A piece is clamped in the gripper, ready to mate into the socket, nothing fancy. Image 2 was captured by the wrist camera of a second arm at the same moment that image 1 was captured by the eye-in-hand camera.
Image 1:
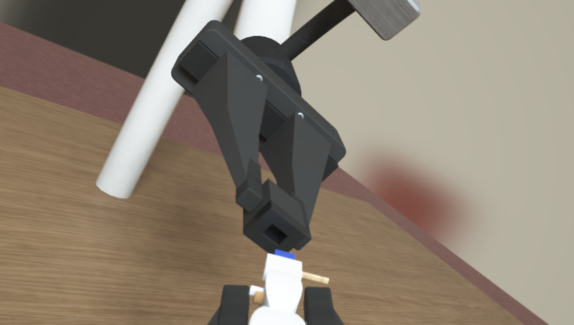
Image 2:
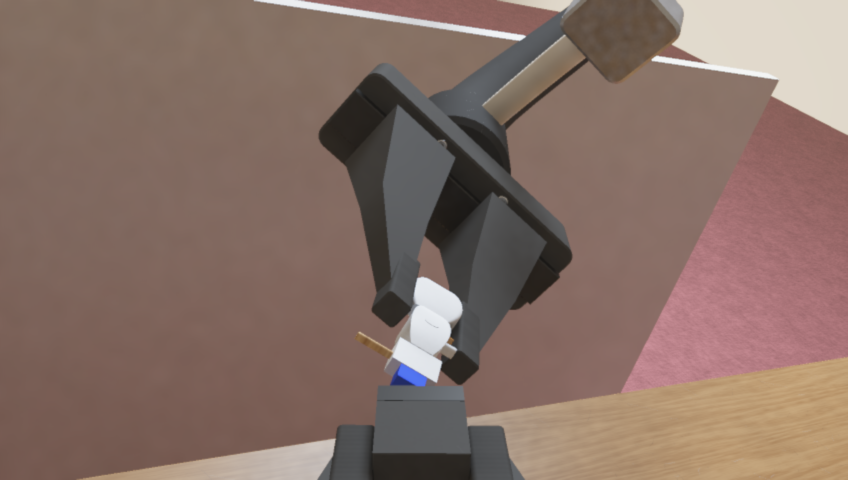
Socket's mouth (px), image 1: (275, 235)
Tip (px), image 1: (283, 256)
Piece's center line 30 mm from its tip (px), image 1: (279, 305)
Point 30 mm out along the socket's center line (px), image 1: (281, 286)
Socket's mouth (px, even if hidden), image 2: (419, 415)
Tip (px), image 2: (406, 388)
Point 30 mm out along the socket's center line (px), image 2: (418, 348)
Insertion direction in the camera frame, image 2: [0.01, 0.35, -0.94]
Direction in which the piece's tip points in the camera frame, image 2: [-0.15, 0.34, -0.93]
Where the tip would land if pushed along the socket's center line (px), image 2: (406, 414)
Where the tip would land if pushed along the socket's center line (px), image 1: (281, 239)
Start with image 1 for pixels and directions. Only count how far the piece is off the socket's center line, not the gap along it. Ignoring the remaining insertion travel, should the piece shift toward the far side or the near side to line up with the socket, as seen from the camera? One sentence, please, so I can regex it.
It should shift toward the near side.
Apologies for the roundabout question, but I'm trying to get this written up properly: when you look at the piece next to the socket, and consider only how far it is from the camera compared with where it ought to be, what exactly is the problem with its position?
It's too far from the camera
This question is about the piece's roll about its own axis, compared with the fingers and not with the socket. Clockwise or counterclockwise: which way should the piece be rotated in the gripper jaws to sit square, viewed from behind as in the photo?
Counterclockwise
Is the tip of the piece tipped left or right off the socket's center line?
Right
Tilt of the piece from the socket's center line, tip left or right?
Right
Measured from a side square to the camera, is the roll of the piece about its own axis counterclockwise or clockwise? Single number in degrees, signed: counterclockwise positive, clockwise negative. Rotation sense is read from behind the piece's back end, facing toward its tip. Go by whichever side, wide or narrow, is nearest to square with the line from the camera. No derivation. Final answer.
-10
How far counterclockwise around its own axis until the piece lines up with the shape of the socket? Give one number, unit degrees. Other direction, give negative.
-29
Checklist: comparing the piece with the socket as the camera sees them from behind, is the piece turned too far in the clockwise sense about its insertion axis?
No
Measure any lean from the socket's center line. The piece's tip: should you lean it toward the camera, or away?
toward
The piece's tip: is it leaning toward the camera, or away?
away
